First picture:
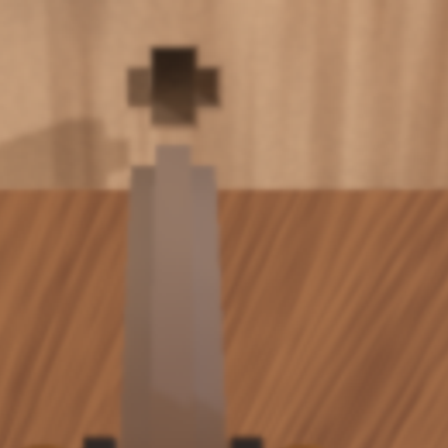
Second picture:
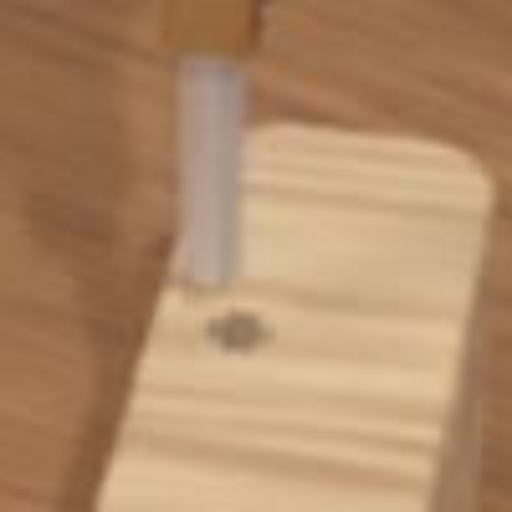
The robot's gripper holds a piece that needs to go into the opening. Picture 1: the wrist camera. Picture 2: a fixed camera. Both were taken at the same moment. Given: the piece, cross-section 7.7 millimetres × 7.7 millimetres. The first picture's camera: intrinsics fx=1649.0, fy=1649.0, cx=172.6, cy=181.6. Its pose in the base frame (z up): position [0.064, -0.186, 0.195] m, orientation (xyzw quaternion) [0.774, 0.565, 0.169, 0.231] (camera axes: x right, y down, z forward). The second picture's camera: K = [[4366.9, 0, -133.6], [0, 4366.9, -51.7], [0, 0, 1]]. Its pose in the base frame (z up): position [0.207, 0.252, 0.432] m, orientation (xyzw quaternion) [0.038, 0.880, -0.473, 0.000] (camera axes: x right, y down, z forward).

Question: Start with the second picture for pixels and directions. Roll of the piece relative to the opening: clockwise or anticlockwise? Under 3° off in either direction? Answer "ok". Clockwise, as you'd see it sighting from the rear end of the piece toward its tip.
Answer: ok
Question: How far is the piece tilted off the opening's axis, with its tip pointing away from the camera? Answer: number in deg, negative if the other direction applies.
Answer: 0
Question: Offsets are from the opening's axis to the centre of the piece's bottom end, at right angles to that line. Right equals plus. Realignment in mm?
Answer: 4.0 mm
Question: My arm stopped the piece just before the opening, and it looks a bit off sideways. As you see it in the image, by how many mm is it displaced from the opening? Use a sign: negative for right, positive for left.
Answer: +4.0 mm
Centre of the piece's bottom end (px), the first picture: (173, 178)
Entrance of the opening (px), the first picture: (172, 88)
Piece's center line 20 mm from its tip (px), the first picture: (173, 312)
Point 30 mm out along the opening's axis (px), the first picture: (172, 276)
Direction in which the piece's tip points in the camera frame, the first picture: [0.00, -0.55, 0.84]
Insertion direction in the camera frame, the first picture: [0.00, -0.55, 0.84]
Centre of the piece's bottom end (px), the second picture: (212, 271)
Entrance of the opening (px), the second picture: (240, 329)
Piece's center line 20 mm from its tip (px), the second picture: (213, 151)
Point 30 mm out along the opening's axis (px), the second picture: (243, 151)
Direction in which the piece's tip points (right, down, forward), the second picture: [0.04, 0.83, 0.55]
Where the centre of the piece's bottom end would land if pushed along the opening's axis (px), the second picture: (211, 326)
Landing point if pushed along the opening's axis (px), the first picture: (173, 124)
